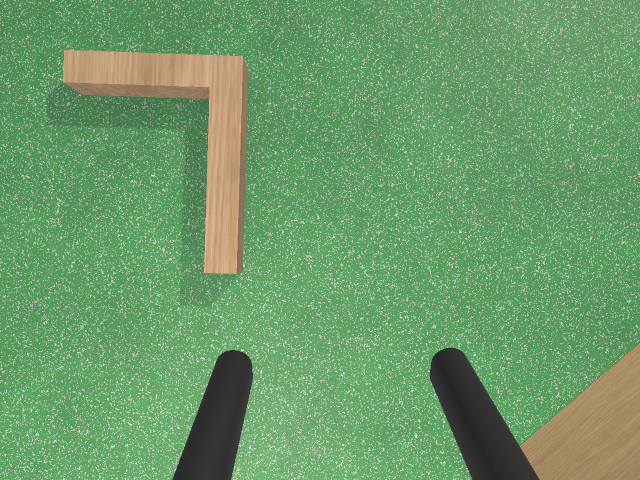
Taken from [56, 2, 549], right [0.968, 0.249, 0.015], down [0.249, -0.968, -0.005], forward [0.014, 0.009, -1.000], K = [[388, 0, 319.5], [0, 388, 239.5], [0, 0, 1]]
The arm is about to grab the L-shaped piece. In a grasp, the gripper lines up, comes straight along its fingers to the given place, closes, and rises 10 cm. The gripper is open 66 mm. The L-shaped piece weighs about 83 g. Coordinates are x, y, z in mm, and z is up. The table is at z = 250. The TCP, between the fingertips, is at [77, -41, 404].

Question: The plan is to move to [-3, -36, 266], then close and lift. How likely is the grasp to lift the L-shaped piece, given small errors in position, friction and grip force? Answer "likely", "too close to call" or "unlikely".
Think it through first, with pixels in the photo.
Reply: Open fingertips: [176, 271] and [268, 271]
Their height above the table: 16 mm
Way in: clear.
The fingers overlap it by 7 mm from their tips.
Width at the pads: 22 mm
Once gripped, the pads press on it head-on.
Weight: about 83 g
Center of mass: [194, 130]
The pads can hold that.
Answer: likely
